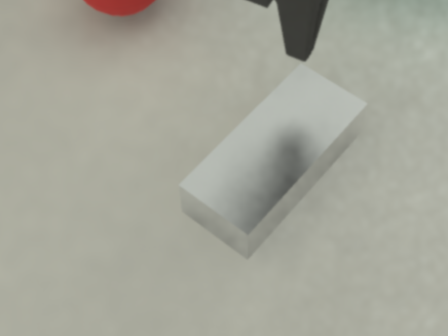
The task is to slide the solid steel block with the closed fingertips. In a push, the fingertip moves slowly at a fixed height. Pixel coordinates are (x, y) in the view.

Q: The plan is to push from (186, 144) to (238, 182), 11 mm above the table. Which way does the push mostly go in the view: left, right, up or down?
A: right

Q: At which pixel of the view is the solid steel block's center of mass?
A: (275, 157)

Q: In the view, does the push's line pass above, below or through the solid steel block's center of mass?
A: Below it

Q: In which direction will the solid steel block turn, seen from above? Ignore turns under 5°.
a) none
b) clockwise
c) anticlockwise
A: c
